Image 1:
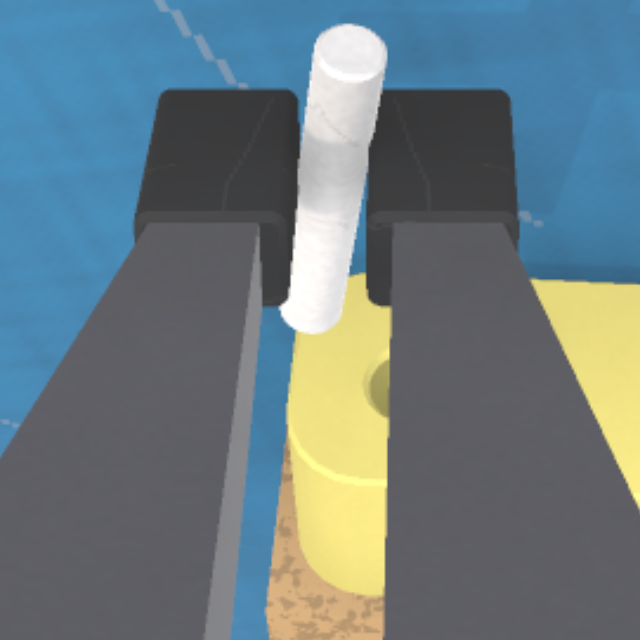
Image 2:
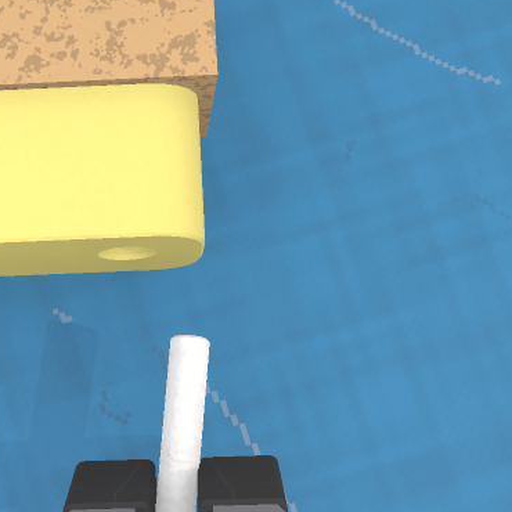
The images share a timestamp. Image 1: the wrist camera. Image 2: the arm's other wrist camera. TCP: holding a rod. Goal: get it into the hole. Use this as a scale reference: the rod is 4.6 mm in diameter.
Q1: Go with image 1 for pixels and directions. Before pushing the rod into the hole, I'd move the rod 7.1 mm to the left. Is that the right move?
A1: Not yet. That move goes the wrong way. Tilt the rod's tail end 7.3 degrees to the left and 3.3 degrees away from the viewer, pivoting on its leading end. Shift the rod 7.1 mm to the right. Then guide it straight in.
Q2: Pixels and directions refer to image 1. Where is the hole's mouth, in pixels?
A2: [408, 383]
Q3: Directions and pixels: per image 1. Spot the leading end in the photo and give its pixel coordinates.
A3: [310, 309]
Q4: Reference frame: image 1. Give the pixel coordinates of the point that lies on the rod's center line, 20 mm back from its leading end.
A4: [335, 151]
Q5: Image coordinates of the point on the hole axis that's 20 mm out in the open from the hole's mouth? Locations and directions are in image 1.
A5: [405, 229]
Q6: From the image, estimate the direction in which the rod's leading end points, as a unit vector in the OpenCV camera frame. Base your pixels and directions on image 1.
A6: [-0.12, 0.57, 0.81]
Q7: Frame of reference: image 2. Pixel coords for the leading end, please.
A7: [190, 338]
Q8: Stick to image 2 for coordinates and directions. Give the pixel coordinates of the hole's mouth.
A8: [127, 253]
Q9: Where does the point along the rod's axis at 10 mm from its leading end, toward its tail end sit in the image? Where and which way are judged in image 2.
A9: [183, 421]
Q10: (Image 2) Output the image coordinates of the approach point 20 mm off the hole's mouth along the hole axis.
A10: [133, 418]
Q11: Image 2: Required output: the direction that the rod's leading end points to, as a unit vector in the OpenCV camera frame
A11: [0.10, -0.97, 0.20]
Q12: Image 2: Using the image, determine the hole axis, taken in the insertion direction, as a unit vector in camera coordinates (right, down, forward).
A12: [-0.03, -0.98, 0.17]
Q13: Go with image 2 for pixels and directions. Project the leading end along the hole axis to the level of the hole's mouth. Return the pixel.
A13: [186, 249]
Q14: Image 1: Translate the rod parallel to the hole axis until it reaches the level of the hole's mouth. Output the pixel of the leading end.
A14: [317, 388]
